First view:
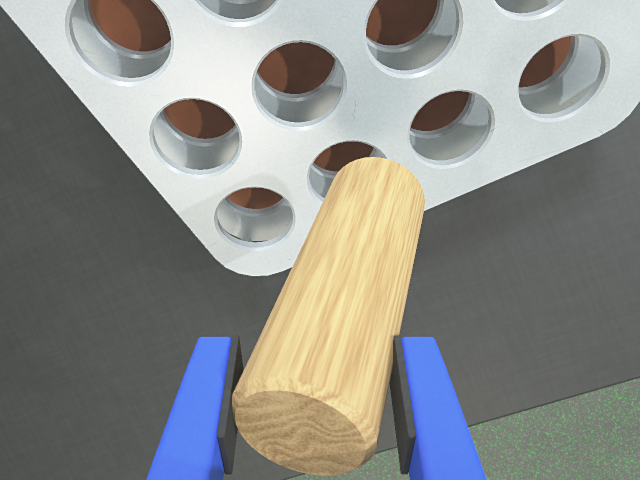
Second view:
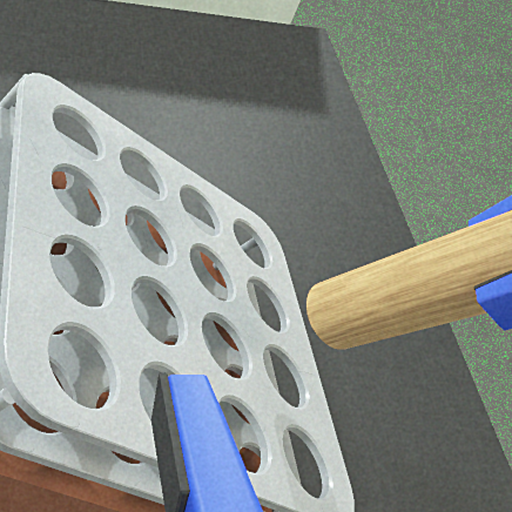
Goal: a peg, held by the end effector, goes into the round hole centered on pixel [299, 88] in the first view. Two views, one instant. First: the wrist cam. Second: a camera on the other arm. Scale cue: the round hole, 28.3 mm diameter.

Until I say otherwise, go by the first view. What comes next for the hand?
Swing the peg's back end 18.9° right and 6.6° farther from the camera, pivoting on its tip. Shift the peg 16 mm left and 25 mm closer to the camera. Then push it straight in.
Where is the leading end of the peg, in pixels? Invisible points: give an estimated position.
[377, 196]
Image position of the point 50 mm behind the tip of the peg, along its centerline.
[339, 313]
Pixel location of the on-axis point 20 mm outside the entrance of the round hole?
[303, 117]
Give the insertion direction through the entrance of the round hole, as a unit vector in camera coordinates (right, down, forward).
[-0.08, -0.63, 0.77]
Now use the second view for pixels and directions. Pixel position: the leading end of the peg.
[329, 316]
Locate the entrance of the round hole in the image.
[227, 345]
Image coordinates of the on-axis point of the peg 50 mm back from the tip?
[445, 279]
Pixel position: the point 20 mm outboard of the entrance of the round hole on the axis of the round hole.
[267, 323]
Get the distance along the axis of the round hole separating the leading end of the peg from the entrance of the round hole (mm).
31 mm
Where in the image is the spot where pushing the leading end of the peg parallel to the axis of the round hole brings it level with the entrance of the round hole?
[266, 348]
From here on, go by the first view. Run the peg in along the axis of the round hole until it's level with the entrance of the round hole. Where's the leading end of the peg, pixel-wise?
[362, 143]
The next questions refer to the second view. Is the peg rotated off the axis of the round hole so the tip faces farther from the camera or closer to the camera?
farther
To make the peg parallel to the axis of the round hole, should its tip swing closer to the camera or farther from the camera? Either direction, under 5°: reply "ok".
closer
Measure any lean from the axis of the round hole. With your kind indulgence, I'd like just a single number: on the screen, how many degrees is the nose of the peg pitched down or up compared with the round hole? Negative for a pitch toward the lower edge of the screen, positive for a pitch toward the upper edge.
+7.3°
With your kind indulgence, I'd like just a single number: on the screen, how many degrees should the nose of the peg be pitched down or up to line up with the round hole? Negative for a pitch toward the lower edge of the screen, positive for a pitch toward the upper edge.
-7.3°
